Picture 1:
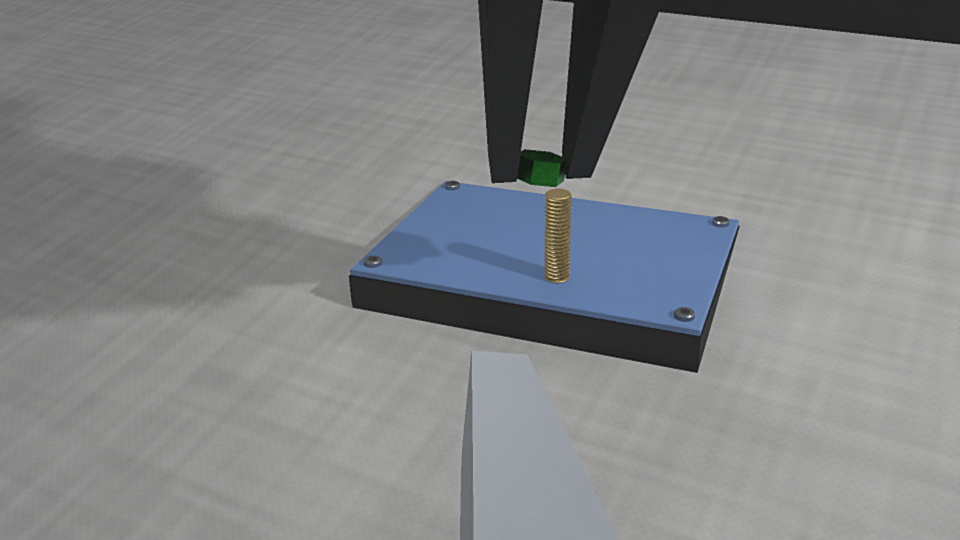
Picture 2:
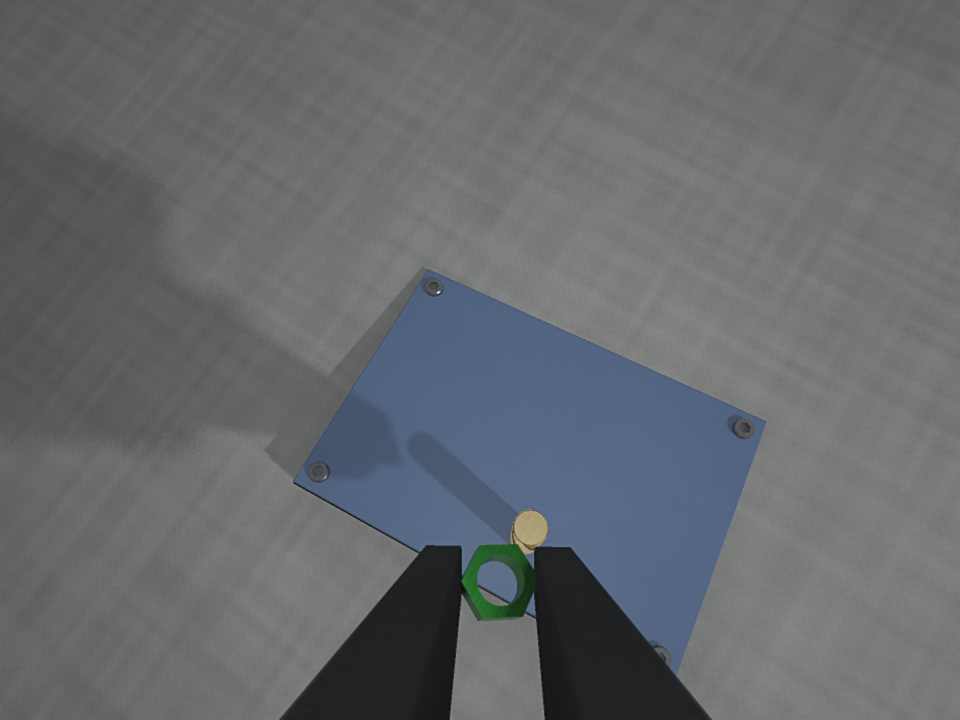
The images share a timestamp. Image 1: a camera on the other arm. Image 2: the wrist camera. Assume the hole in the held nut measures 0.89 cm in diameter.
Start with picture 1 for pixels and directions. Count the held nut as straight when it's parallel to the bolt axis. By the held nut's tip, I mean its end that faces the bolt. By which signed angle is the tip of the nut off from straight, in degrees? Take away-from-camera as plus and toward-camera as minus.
-8°
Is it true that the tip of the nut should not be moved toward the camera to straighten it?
Yes
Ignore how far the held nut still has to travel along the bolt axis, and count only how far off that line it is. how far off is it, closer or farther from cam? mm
closer, 13.0 mm
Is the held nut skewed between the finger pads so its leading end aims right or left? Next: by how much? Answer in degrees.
left, 10°
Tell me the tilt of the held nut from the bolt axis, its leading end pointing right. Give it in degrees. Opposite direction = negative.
-9
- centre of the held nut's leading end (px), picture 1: (538, 179)
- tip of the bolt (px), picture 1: (558, 193)
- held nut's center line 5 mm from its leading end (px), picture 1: (541, 162)
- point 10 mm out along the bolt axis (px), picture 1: (558, 161)
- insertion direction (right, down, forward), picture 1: [0.02, 0.88, 0.47]
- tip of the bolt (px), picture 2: (530, 527)
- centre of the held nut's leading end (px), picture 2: (494, 584)
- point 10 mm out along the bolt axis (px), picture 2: (533, 522)
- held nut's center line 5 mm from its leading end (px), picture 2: (499, 581)
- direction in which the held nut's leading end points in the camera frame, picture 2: [-0.15, 0.47, 0.87]
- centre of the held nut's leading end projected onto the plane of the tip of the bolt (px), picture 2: (495, 585)
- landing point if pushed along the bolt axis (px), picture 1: (538, 211)
